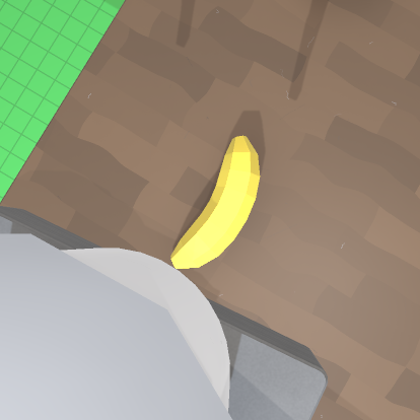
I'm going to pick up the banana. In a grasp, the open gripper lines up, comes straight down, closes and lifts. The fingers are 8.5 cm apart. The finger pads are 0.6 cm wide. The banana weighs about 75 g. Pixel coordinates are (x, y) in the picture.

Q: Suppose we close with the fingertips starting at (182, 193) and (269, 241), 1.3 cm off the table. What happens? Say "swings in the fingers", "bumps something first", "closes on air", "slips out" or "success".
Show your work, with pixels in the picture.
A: Way in: clear.
The fingers overlap it by 1.8 cm from their tips.
Width at the pads: 3.5 cm
Once gripped, the pads press on it head-on.
Weight: about 75 g
Center of mass: (223, 207), 0.9 cm horizontally from the middle of where it's gripped
The pads can hold that.
Answer: success
